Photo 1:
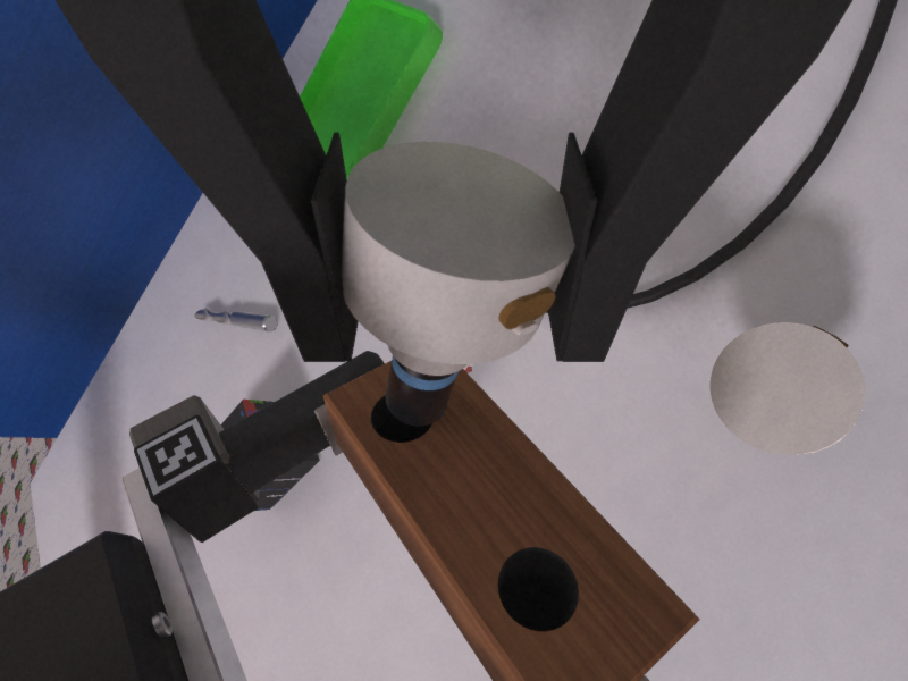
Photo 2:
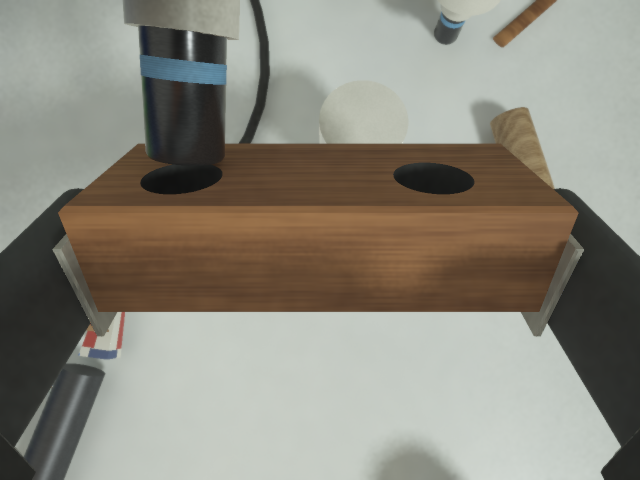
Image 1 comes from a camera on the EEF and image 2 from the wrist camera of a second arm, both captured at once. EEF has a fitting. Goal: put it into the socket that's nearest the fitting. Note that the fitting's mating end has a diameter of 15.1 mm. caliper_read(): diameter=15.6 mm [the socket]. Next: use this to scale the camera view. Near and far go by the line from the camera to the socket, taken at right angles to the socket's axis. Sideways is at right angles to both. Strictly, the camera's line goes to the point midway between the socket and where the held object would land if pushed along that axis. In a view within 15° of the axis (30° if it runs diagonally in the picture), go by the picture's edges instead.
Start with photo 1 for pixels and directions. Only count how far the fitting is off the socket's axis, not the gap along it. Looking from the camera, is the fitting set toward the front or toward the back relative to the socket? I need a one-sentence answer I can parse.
It is set toward the back.

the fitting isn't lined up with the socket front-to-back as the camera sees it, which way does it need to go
forward, toward the camera

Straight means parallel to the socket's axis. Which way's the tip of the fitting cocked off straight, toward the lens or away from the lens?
Away

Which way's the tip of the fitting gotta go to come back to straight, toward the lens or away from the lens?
Toward

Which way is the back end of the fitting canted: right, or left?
It's canted right.

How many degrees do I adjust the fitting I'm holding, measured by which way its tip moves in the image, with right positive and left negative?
11°

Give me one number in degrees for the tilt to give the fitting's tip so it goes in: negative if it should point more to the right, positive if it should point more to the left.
-11°

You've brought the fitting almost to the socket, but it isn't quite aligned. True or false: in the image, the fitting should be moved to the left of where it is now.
True

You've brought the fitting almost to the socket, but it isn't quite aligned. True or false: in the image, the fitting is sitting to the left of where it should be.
False
